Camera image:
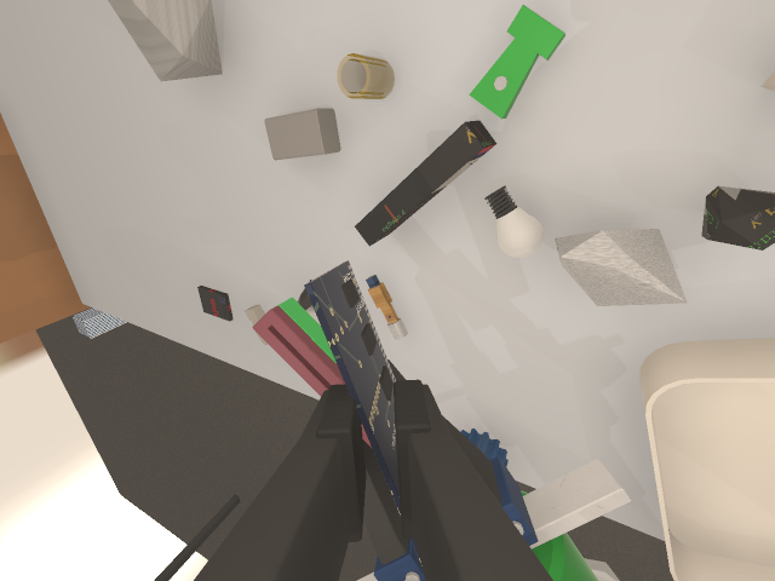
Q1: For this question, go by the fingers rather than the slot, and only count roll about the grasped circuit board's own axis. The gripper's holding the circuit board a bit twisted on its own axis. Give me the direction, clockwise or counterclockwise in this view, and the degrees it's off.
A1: Counterclockwise, 17°
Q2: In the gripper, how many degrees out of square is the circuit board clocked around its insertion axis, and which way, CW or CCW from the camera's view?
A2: 17° CCW
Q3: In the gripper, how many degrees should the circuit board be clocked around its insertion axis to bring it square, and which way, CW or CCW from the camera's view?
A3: 17° CW
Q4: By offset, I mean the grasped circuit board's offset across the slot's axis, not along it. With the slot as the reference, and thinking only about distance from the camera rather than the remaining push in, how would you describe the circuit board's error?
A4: Closer to the camera than the target
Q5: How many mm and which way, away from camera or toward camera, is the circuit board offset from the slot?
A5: 20 mm toward the camera.
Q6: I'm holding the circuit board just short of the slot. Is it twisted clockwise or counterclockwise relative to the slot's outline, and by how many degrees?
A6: Clockwise, 23 degrees.
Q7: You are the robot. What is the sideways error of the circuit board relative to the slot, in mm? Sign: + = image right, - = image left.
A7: +12 mm
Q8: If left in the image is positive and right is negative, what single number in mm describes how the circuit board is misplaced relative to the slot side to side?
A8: -12 mm
